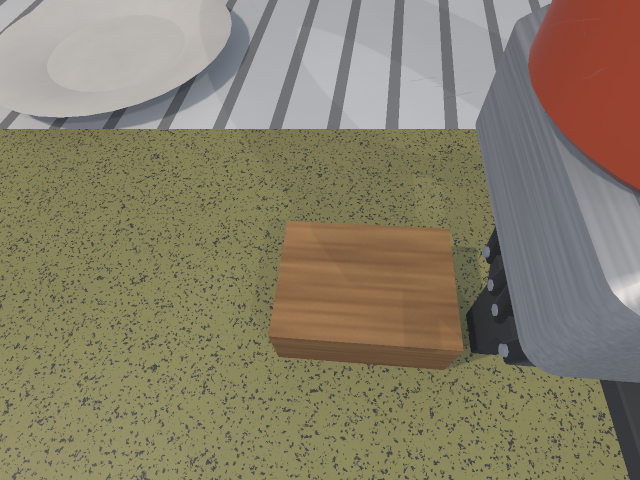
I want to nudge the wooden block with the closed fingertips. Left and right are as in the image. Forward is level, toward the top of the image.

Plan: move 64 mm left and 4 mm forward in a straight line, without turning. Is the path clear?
No.
